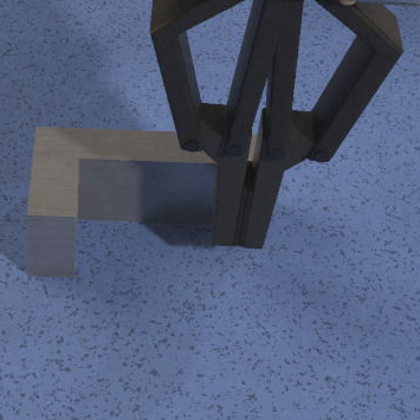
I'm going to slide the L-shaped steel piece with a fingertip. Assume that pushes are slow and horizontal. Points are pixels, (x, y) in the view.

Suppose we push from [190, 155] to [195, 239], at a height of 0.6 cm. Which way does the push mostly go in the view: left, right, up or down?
down

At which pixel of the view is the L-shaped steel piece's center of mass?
[128, 186]

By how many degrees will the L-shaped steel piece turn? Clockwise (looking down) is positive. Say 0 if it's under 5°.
41
